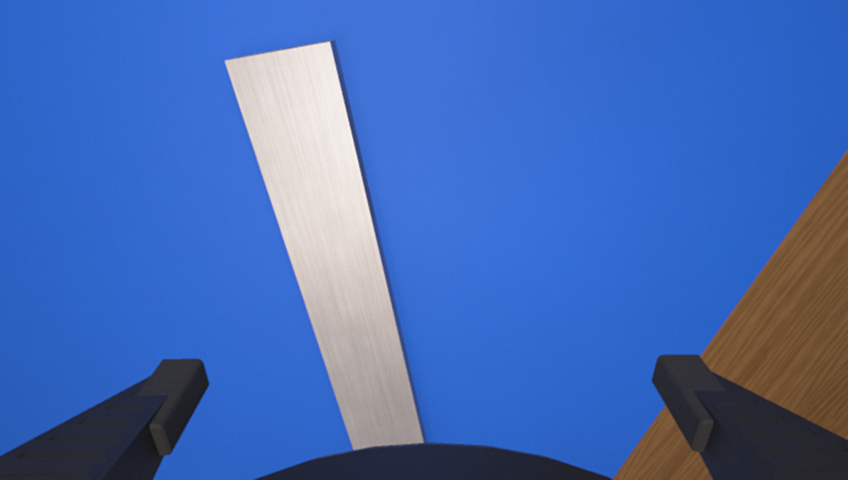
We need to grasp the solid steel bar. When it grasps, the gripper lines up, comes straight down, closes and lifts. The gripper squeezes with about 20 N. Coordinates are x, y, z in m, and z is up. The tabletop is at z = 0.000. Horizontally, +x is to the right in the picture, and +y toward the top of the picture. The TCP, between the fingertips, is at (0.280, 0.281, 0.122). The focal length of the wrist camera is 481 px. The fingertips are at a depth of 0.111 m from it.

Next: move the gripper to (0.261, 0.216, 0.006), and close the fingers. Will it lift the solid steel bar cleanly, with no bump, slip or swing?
Yes.

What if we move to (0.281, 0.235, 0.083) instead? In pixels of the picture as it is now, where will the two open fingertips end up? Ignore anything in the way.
(280, 396) and (577, 394)

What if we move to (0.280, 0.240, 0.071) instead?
(287, 358) and (569, 355)

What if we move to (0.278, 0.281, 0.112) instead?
(216, 342) and (627, 339)

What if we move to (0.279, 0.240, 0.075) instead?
(280, 365) and (568, 363)

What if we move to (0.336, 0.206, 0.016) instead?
(435, 339) and (642, 337)

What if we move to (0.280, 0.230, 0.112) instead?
(256, 477) and (601, 474)

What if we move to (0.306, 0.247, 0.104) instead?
(339, 416) and (688, 413)
